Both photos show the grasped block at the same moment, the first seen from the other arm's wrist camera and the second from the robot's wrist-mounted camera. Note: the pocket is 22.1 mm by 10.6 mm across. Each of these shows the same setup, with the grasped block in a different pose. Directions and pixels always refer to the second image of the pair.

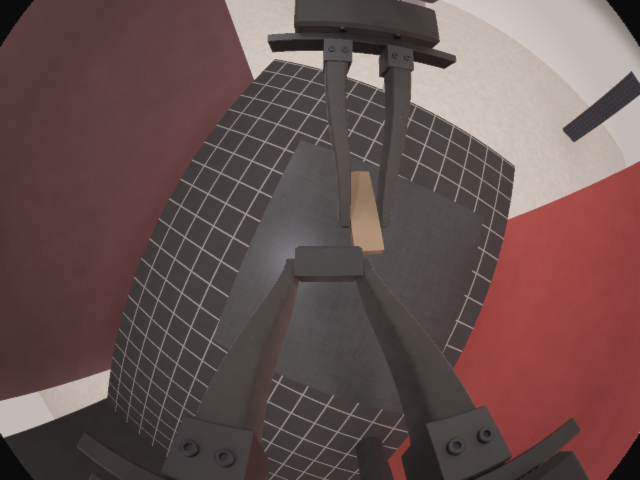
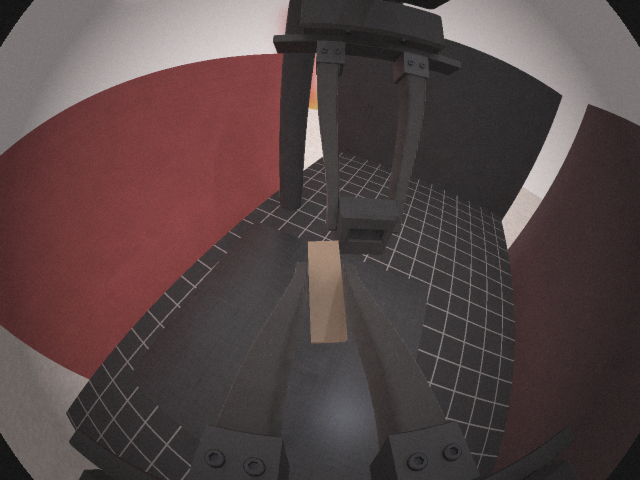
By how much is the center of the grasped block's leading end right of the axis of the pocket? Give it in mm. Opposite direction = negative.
-27.7
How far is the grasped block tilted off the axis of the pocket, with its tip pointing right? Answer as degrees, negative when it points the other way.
-3
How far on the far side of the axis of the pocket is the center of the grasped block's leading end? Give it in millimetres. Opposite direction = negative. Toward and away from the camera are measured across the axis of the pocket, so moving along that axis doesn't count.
+3.8
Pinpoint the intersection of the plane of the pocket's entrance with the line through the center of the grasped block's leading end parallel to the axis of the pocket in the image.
(322, 242)

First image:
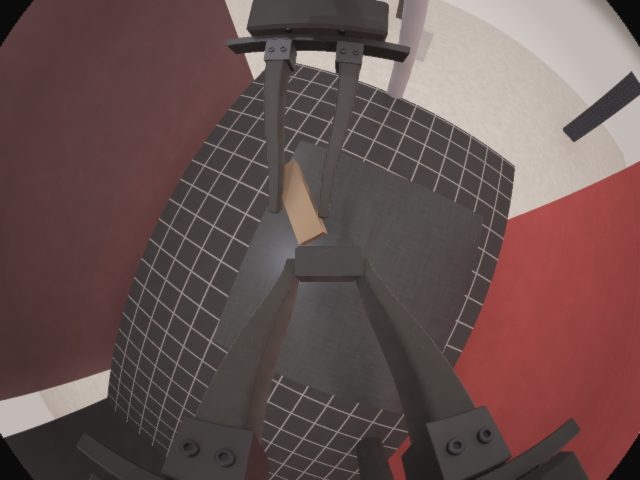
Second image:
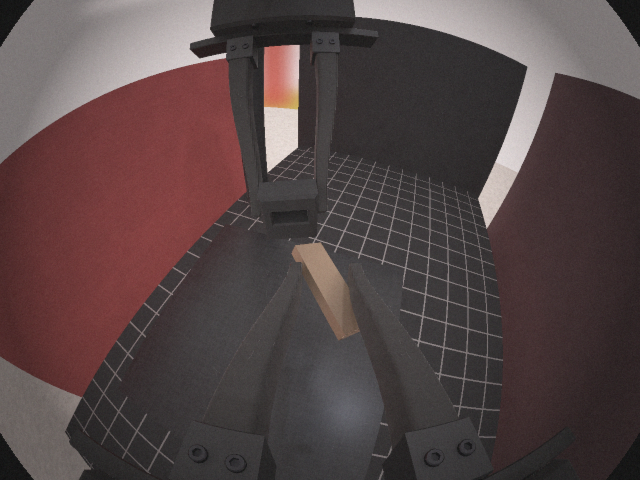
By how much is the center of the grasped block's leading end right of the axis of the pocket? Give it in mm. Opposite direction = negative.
+8.8
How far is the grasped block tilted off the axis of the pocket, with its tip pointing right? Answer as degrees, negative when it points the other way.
-21
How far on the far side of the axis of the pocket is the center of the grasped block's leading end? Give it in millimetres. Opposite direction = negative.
+15.2
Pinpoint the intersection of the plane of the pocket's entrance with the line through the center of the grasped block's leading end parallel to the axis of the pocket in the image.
(304, 233)
